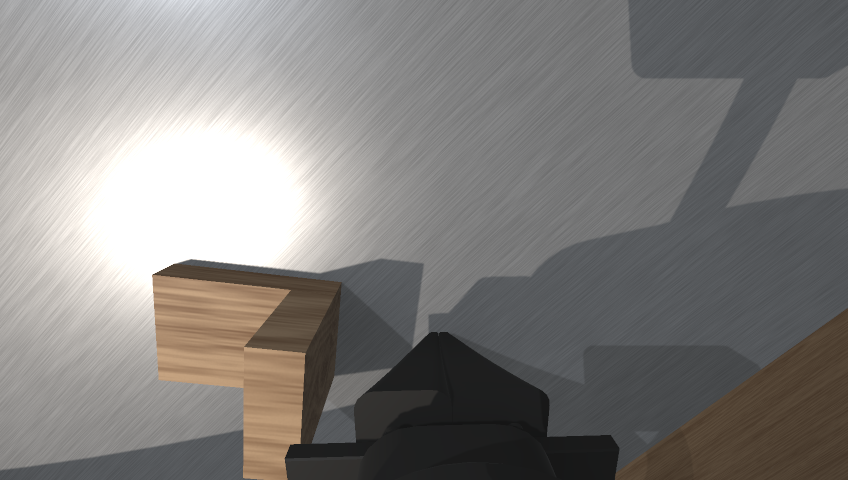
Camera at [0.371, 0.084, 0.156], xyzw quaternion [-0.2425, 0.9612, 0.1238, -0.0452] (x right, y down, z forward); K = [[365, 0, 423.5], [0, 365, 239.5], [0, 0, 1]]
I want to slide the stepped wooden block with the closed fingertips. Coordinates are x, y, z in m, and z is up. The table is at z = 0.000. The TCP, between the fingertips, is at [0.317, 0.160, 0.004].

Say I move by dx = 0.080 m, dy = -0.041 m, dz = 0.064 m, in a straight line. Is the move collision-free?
Yes.

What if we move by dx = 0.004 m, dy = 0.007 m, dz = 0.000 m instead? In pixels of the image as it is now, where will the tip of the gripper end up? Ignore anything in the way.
[423, 354]

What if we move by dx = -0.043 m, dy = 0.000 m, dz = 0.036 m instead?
[541, 441]

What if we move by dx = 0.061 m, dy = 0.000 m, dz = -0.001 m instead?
[320, 288]

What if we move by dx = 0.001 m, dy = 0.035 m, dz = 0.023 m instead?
[400, 439]

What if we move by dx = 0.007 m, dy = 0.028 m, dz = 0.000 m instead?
[397, 386]

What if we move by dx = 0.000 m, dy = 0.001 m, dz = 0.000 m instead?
[437, 348]

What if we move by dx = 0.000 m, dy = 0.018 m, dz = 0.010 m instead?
[420, 389]
